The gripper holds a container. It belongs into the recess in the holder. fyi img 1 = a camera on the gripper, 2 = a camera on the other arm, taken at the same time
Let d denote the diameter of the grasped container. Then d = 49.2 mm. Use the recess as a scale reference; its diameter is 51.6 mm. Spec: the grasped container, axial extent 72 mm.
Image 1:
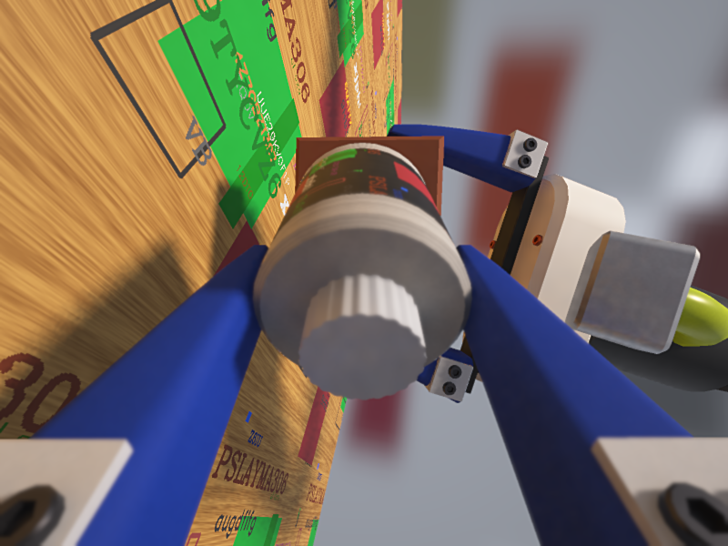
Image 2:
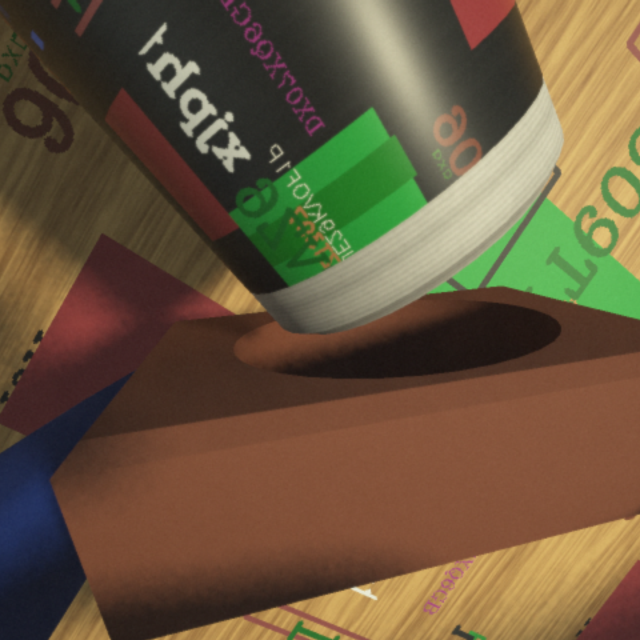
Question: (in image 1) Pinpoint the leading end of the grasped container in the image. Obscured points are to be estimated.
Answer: [362, 210]
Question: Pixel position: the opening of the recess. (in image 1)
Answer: [366, 223]
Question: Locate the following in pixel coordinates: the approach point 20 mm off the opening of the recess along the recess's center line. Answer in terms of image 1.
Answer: [360, 216]
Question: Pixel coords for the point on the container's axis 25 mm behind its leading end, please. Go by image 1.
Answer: [362, 242]
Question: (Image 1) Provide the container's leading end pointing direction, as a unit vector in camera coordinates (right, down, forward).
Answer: [0.00, -0.57, 0.82]
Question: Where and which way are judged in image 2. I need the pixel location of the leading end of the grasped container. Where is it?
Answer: [410, 233]
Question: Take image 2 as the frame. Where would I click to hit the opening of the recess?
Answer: [396, 327]
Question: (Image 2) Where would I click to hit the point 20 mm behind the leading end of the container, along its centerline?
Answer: [331, 106]
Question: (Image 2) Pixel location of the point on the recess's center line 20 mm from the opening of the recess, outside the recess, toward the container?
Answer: [388, 195]
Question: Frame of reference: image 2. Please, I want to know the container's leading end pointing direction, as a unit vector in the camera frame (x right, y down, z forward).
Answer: [0.53, 0.66, 0.53]
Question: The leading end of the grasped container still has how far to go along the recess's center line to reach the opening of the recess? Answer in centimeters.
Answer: 1.44 cm
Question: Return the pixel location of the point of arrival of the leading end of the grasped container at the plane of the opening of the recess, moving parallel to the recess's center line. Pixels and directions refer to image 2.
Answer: [415, 325]
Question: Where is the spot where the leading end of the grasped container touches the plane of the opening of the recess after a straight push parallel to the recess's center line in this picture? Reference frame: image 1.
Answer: [366, 215]
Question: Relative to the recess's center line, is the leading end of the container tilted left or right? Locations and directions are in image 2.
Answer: right
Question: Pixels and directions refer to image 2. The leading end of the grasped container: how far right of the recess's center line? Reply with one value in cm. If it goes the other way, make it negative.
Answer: 0.31
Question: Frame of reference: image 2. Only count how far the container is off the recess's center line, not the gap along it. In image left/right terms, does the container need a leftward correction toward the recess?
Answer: Yes
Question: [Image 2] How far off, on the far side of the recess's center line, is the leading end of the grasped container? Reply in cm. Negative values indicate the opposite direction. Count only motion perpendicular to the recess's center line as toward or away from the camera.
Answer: 0.10
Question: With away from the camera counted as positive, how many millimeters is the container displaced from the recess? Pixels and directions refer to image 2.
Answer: 1.0 mm
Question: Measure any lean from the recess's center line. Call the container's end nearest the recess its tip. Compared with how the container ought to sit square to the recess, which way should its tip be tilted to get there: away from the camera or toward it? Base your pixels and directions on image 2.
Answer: Toward it
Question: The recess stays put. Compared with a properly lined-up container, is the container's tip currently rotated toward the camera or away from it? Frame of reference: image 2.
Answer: The tip is rotated 17° away from the camera.
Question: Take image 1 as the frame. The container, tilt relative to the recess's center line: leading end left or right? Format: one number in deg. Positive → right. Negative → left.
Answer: -5
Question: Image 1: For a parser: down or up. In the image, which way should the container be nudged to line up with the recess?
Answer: down
